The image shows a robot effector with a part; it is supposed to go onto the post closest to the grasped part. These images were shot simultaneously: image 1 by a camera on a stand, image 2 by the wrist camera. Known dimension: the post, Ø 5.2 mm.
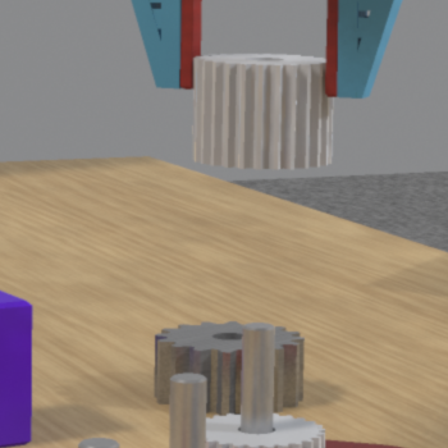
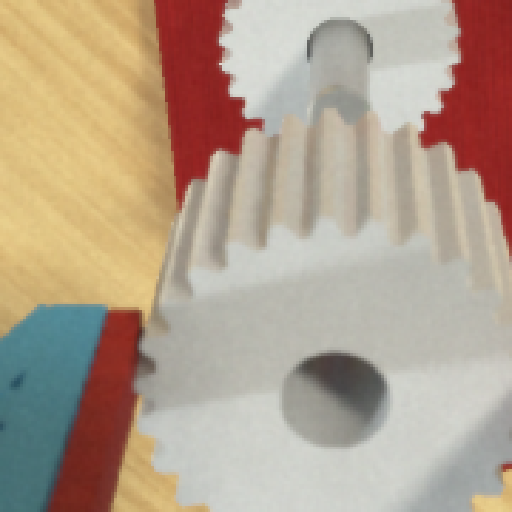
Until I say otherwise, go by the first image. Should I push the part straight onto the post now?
Yes. It's lined up and straight, so push it straight on.
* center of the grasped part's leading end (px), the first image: (262, 160)
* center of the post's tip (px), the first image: (258, 325)
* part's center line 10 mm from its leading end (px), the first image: (263, 97)
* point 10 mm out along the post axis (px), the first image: (259, 263)
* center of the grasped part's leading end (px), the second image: (337, 267)
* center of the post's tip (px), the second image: (339, 116)
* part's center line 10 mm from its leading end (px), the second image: (336, 344)
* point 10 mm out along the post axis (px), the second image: (338, 165)
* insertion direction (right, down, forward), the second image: [0.00, -0.33, 0.95]
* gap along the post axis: 26.6 mm
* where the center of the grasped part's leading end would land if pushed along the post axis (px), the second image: (339, 118)
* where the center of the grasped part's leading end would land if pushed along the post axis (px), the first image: (258, 325)
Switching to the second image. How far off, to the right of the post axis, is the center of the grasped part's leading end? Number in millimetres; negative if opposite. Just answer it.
0.0
